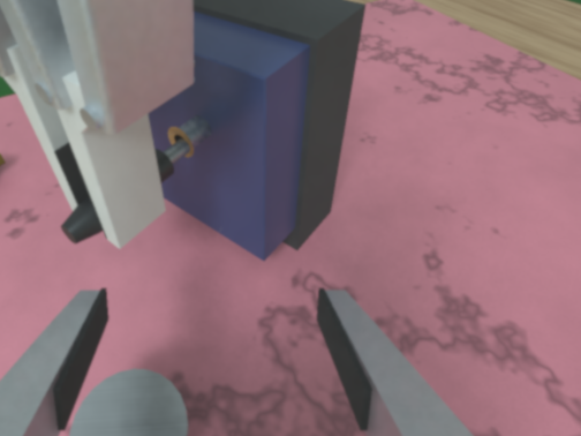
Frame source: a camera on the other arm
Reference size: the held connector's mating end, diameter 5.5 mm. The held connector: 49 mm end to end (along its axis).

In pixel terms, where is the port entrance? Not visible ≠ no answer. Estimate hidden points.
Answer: [180, 142]

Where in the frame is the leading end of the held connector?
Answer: [185, 144]

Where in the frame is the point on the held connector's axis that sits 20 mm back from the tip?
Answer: [142, 177]

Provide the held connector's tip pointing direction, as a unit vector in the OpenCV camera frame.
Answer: [0.65, -0.56, 0.52]

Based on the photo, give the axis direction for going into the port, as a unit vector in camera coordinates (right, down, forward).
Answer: [0.66, -0.56, 0.51]

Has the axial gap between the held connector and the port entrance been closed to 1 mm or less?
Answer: Yes

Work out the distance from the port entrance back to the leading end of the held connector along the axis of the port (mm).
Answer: 0.2

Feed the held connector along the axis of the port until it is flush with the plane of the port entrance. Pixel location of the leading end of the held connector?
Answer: [186, 144]

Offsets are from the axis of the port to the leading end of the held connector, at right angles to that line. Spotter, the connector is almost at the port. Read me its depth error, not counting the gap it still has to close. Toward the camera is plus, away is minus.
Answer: +2.0 mm

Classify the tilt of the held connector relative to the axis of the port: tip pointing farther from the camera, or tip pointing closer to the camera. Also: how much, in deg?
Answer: 0.6° farther
